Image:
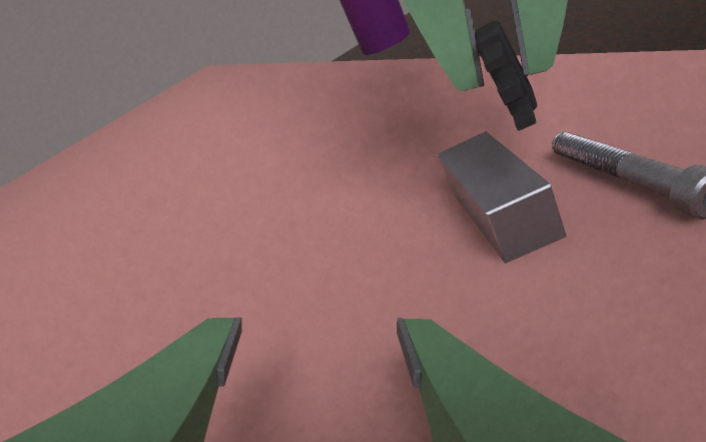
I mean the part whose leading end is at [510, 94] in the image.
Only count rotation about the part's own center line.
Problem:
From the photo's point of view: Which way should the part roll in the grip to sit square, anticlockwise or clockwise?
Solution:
clockwise
